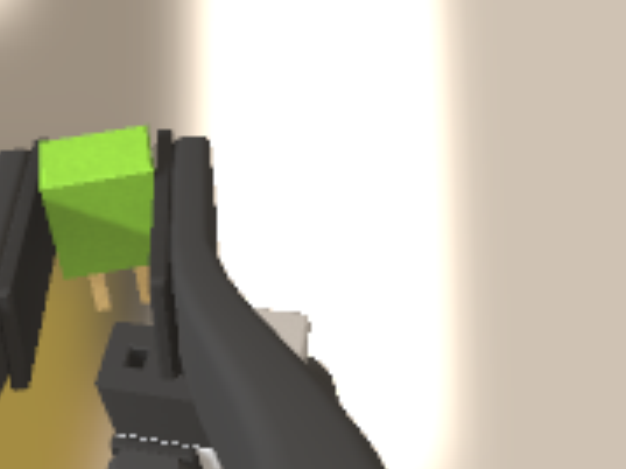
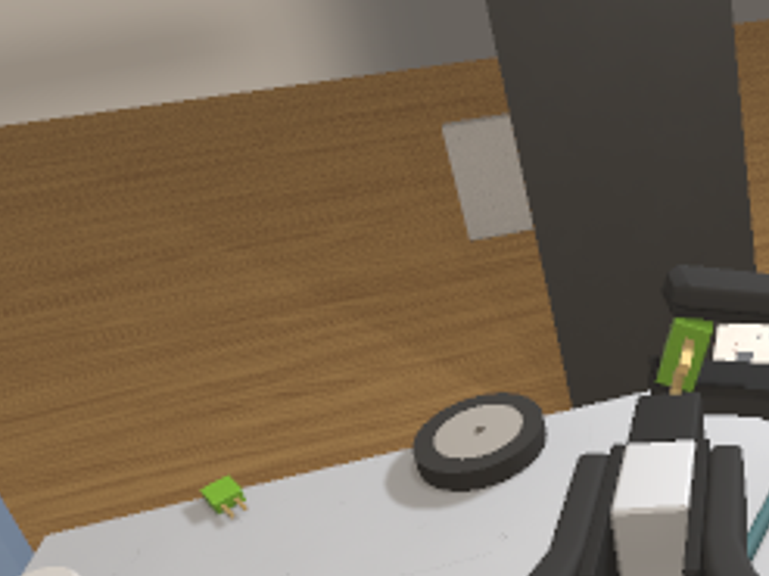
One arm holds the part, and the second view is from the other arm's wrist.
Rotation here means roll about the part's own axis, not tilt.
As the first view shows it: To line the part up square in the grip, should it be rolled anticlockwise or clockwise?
Clockwise

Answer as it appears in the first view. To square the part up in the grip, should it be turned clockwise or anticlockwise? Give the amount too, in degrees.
7° clockwise
